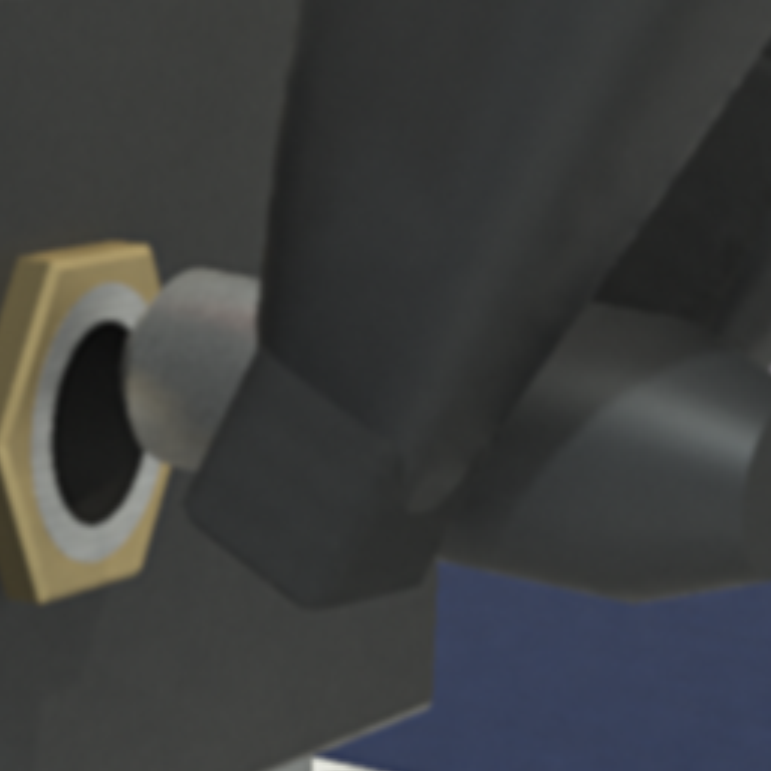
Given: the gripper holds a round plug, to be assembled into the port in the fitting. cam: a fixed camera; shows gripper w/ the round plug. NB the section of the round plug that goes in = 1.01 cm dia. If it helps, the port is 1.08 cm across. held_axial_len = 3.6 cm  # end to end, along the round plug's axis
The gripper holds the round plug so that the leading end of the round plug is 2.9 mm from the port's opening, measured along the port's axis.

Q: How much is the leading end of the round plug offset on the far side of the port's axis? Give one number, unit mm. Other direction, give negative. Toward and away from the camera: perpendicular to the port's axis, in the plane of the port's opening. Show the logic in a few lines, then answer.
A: Tip at (162, 362), port at (101, 422)
Gap along the axis ≈ 2.9 mm
Pushed straight in, it lands at (112, 357)
Its miss has a component of 4.0 px away from the camera
Scale that way ≈ 9.23 px/mm
Offset = 4.0 / 9.23 = 0.4 mm
=> 0.4
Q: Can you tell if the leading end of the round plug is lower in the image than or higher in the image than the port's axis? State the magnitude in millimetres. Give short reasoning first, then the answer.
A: Tip at (162, 362), port at (101, 422)
Gap along the axis ≈ 2.9 mm
Pushed straight in, it lands at (112, 357)
Its miss has a component of 66.5 px up in the image
Scale that way ≈ 19.46 px/mm
Offset = 66.5 / 19.46 = 3.4 mm
=> Higher, 3.4 mm
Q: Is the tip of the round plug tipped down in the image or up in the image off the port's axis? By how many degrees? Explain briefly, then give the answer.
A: Tip at (162, 362)
30 mm back along its center line: (673, 464)
If it were straight, that would be at (709, 421)
The difference has a component of 46.9 px down in the image
At about 20.8 px/mm, that's 46.9 / 20.8 = 2.3 mm
Its back end leans asin(2.3 / 30) = 4° that way, so its tip points up in the image
=> Up, 4°
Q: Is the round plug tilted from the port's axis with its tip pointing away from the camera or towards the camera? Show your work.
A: If it were straight, the round plug would be seen about 62° from end-on
It's seen about 56° from end-on
Its back end leans 62 - 56 = 6° towards the camera, so its tip points away from the camera
=> Away
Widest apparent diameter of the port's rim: 209 px
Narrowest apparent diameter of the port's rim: 99 px
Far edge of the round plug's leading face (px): (200, 367)
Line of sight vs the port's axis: 62°
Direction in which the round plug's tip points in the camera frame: [-0.84, -0.16, 0.52]
